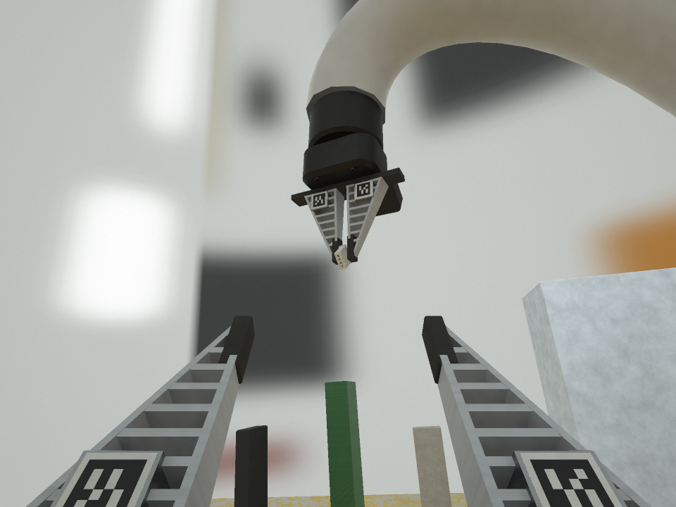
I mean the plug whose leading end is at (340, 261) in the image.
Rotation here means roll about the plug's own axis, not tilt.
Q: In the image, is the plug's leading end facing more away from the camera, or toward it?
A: toward
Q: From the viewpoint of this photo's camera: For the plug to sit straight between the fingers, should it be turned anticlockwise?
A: no
